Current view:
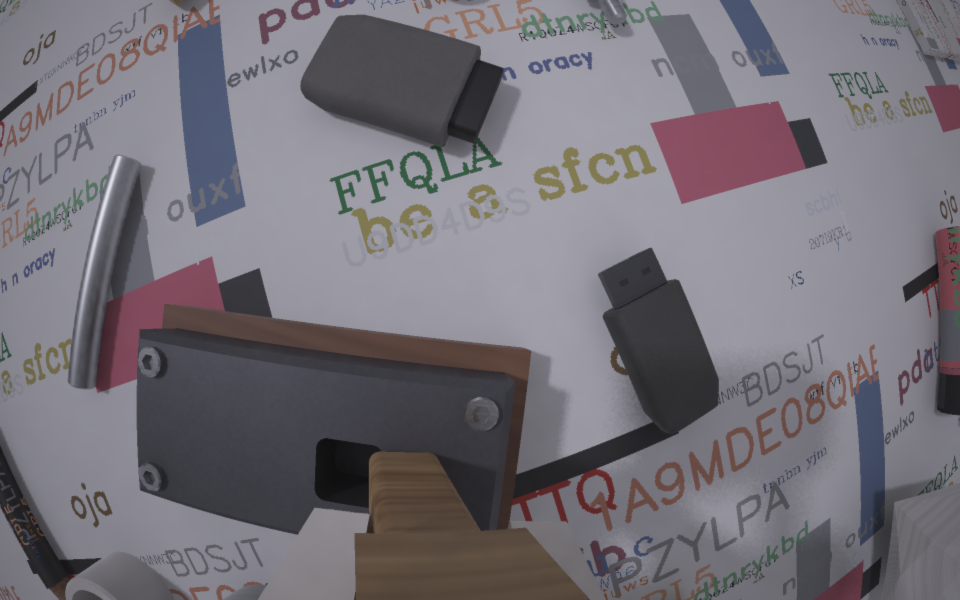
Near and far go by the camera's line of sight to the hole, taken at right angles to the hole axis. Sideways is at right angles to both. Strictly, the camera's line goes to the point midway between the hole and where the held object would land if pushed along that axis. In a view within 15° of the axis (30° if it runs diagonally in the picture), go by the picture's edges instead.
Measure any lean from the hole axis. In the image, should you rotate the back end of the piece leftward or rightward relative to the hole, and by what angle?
Leftward, 10°
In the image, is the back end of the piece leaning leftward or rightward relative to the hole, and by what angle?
Rightward, 10°
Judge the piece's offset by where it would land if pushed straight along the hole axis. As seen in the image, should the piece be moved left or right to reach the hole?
Left
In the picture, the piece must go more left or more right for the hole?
More left
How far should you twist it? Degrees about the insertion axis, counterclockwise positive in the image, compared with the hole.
-3
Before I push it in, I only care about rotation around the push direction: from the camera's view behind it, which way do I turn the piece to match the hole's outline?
Clockwise
